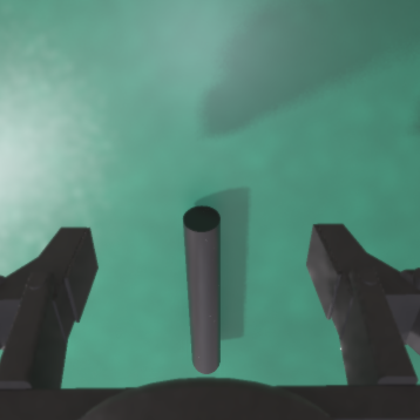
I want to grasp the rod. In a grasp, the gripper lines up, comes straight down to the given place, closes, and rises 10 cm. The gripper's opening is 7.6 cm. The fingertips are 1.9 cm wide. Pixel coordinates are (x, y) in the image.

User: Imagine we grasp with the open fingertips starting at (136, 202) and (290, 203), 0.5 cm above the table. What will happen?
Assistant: It's held firmly, and lifts cleanly.
